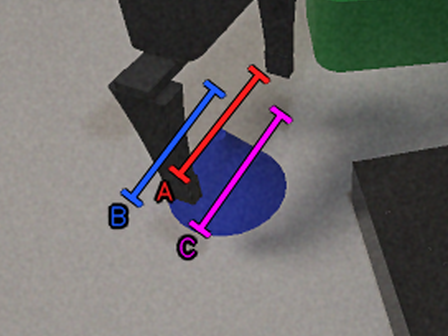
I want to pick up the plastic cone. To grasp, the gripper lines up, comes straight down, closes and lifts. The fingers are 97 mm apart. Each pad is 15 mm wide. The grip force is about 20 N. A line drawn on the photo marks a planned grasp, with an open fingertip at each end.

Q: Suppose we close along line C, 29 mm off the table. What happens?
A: It slips out of the fingers as they lift.
